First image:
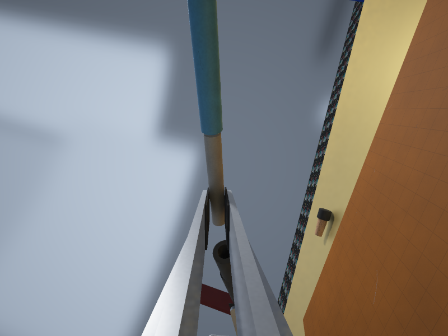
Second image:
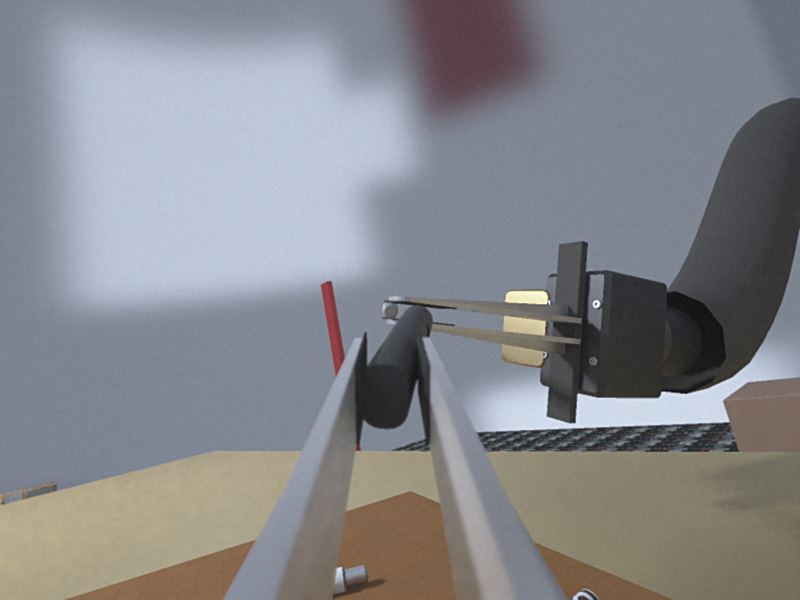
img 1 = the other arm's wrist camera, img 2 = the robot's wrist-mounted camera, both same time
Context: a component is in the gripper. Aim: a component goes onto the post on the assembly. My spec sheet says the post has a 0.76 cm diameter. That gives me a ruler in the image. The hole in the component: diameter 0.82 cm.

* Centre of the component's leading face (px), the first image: [225, 251]
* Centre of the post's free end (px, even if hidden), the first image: [219, 222]
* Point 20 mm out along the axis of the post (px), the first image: [220, 244]
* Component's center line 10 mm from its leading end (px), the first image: [228, 259]
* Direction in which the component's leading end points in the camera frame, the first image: [-0.21, -0.72, -0.66]
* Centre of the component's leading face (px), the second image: [417, 320]
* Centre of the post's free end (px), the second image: [390, 311]
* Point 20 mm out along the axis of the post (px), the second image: [390, 312]
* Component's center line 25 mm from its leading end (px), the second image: [412, 332]
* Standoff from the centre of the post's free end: 9 mm
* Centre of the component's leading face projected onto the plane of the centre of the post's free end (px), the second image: [416, 319]
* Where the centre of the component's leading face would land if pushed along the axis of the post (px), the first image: [224, 240]

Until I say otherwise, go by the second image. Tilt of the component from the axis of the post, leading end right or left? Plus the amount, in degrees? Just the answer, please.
8 degrees right

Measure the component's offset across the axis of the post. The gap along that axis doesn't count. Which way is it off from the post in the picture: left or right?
Right

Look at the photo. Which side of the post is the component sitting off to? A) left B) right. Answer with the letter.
B

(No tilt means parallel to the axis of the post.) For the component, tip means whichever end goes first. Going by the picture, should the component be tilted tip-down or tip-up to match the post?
tip-down

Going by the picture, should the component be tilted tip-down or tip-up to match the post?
tip-down

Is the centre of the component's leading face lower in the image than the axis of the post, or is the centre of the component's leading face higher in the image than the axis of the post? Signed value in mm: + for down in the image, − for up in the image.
4

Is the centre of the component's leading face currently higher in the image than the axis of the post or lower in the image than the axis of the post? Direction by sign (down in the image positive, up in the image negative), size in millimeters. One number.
4

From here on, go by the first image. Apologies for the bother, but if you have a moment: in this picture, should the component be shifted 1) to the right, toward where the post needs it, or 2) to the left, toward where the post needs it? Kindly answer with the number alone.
2

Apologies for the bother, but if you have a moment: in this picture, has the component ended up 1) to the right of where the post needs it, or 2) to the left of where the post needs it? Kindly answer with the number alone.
1
